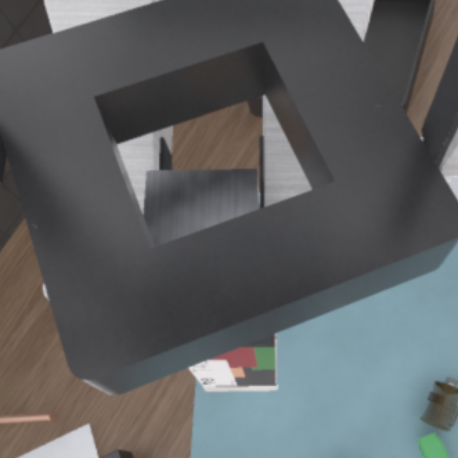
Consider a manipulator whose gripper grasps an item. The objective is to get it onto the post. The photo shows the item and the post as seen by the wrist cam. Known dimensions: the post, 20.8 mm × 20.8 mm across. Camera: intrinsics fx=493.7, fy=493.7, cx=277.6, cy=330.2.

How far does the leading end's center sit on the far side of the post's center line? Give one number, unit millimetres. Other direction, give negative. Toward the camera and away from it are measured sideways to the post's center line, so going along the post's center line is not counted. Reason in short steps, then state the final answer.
Leading end at (219, 181), post at (199, 218)
Gap along the axis ≈ 11.4 mm
Pushed straight on, it lands at (227, 218)
Its miss has a component of 6.1 px nearer to the camera
Scale that way ≈ 4.85 px/mm
Offset = 6.1 / 4.85 = 1.3 mm
So: -1.3
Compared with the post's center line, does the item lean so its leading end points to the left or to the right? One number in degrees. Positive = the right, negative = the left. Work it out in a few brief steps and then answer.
Leading end at (219, 181)
10 mm back along its center line: (211, 139)
If it were straight, that would be at (211, 139)
The difference has a component of 0.0 px to the left
At about 7.12 px/mm, that's 0.0 / 7.12 = 0.0 mm
Its tail end leans asin(0.0 / 10) = 0° that way
So: 0
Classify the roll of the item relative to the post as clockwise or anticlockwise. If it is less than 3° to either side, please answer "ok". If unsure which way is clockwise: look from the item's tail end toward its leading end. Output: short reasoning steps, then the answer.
Across its leading end, its midline runs from (55, 240) to (372, 127)
Matched to the post, that would run from (50, 184) to (388, 178)
So it's rolled about 21° anticlockwise
So: Anticlockwise
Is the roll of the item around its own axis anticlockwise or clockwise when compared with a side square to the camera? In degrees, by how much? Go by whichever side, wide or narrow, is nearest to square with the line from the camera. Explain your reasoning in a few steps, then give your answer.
Across its leading end, its midline runs from (55, 240) to (372, 127)
Square to the camera, that would run from (49, 213) to (382, 151)
So it's rolled about 10° anticlockwise
So: Anticlockwise, 10°
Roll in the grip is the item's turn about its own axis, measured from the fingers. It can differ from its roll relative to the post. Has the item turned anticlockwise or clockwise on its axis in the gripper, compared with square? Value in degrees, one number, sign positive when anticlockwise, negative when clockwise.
21
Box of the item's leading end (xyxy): [14, 13, 450, 401]
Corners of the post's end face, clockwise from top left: (146, 170), (257, 168), (257, 270), (138, 272)
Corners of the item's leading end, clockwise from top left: (14, 107), (307, 13), (450, 265), (104, 401)
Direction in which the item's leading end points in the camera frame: [0.01, 0.30, 0.95]
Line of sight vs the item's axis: 35°
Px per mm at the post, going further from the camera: 4.8
